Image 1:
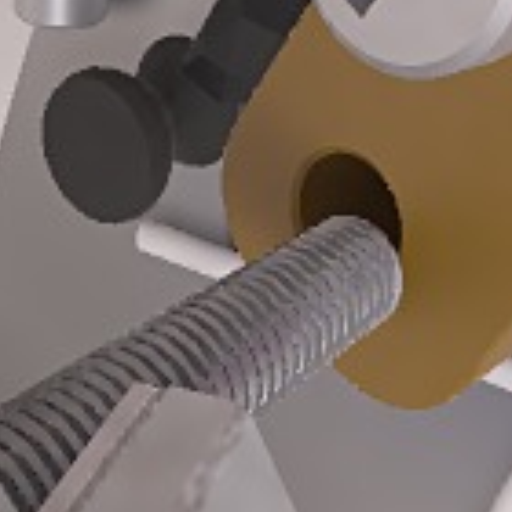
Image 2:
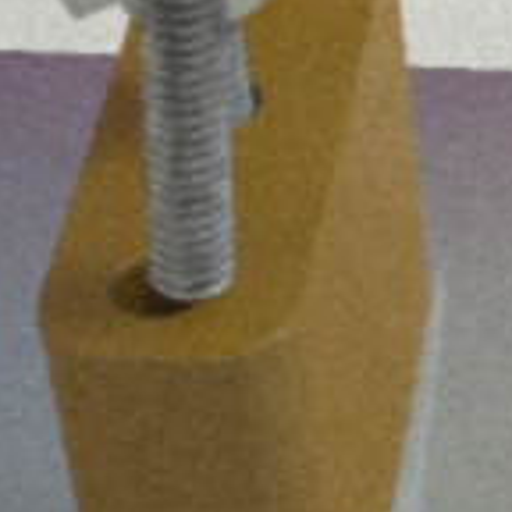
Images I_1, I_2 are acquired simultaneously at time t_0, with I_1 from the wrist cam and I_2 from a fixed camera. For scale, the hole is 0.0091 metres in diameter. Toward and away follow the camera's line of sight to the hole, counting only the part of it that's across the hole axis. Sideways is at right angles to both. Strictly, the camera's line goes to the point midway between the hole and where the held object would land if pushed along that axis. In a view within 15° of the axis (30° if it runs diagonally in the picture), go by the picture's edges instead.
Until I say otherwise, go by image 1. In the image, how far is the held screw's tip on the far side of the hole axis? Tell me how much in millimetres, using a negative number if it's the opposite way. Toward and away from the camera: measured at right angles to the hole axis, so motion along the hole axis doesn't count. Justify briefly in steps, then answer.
Image 1: tip at [356, 269], hole at [344, 218]
Image 2: tip at [190, 276], hole at [160, 283]
Let g be the gap along the axis, d the offset away from image 1's camera, and s the offset downward in image 1
s ≈ 3.4 mm
In image 1 it looks 0.7 mm out along the axis: 0.61 g + 0.8 d - 0.02 s = 0.7
In image 2 it looks 0.2 mm out along the axis: 0.78 g - 0.47 d - 0.41 s = 0.2
Solving: g = 1.8 mm, d = -0.4 mm
Answer: -0.4
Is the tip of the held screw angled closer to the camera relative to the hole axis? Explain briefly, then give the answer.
If it were straight, the held screw would be seen about 38° from end-on
It's seen about 32° from end-on
Its back end leans 38 - 32 = 6° closer to the camera, so its tip points farther from the camera
Answer: No
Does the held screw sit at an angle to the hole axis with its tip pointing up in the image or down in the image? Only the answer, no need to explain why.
Up
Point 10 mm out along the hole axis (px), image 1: [264, 253]
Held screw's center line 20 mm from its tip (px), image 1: [212, 364]
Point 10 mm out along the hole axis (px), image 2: [146, 198]
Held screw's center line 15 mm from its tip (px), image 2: [187, 140]
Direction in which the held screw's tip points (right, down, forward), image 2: [0.01, 0.80, 0.61]
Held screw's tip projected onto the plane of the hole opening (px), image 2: [193, 291]
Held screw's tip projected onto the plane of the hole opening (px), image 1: [369, 262]
